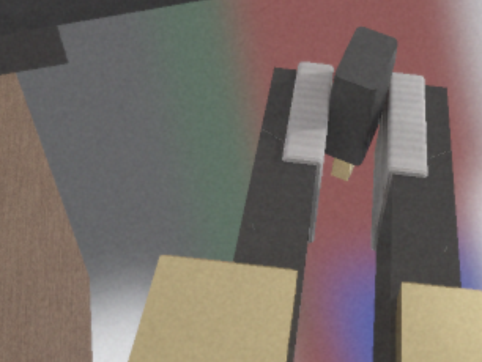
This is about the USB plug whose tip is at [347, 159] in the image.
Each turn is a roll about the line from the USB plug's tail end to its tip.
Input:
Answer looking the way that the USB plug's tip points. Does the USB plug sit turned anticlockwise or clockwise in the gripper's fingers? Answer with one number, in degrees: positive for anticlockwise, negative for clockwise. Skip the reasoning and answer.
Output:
-16
